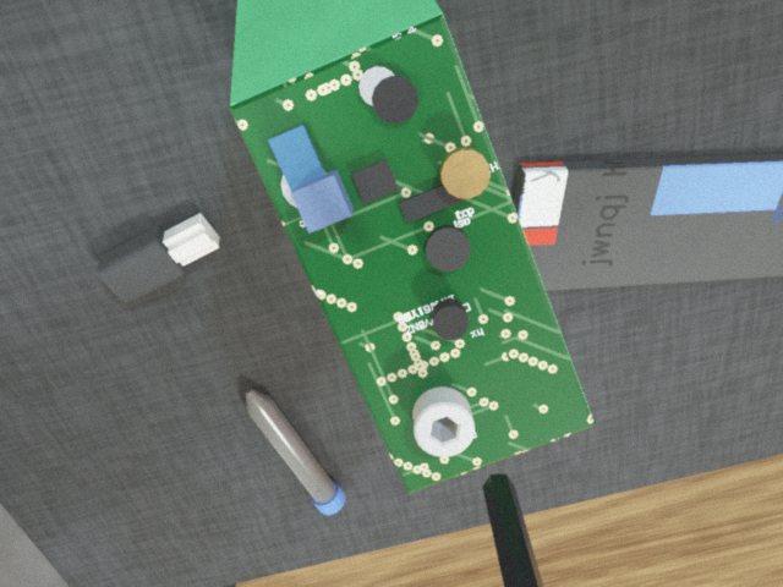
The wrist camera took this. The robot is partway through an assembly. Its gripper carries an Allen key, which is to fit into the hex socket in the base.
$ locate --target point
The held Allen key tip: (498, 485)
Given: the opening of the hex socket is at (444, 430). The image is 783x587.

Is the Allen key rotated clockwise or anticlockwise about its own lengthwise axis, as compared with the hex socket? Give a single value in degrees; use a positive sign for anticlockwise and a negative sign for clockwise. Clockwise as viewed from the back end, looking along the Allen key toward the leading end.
-20
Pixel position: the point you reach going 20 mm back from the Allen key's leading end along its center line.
(520, 573)
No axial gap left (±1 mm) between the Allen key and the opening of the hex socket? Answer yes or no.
no
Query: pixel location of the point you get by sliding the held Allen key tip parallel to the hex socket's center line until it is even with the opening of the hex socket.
(483, 428)
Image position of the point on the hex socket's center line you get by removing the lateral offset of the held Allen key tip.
(452, 487)
